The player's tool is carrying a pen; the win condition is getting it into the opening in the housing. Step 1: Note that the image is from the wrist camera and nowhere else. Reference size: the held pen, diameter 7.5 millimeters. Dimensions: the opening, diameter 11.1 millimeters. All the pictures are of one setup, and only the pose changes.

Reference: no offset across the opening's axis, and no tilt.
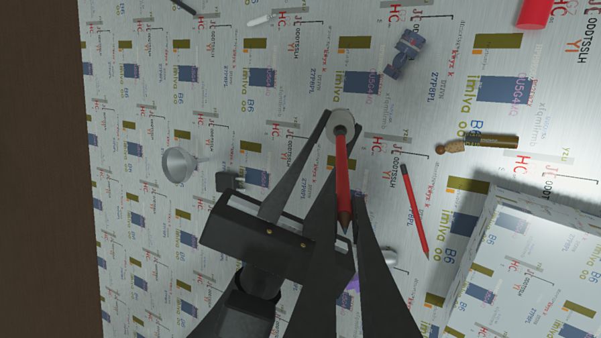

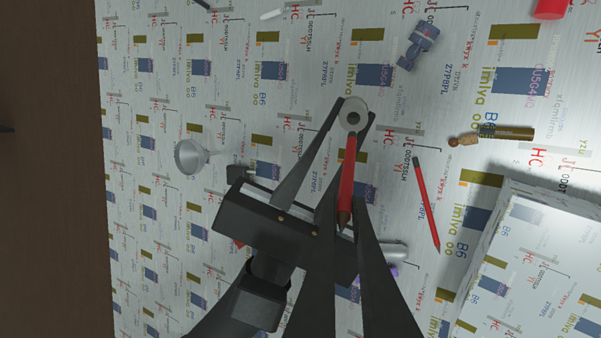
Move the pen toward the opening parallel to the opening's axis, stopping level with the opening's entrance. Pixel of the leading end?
[352, 130]

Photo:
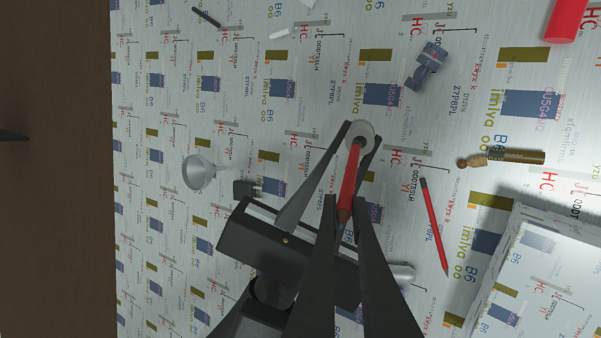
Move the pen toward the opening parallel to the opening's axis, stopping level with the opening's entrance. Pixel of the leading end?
[356, 142]

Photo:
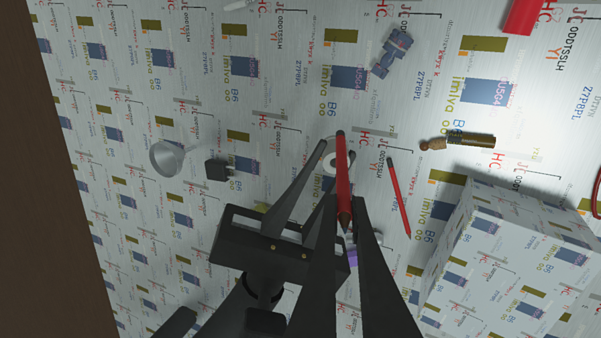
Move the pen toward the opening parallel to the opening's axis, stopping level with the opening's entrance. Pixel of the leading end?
[340, 133]

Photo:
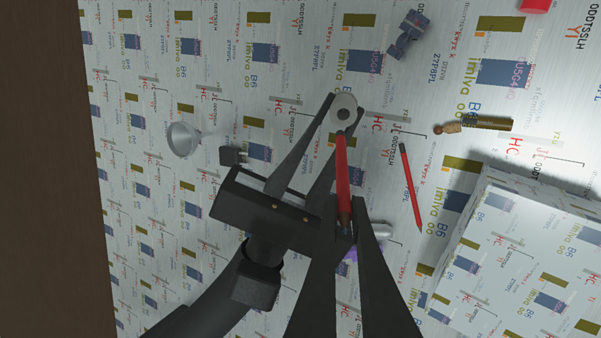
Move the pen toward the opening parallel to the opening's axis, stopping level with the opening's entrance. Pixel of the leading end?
[340, 121]

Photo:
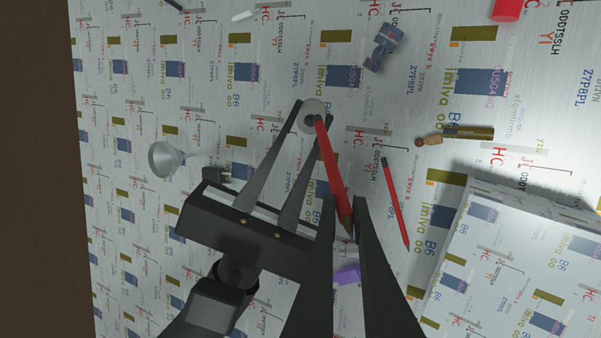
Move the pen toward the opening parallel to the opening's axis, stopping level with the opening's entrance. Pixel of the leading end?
[317, 113]

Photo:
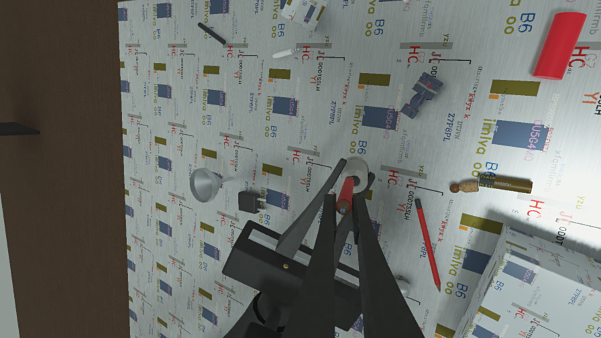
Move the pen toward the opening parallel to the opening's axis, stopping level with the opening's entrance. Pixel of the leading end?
[350, 172]

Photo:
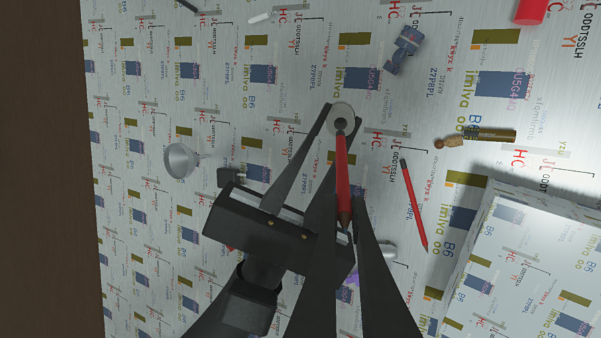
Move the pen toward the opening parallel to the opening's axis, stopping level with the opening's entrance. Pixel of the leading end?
[340, 128]
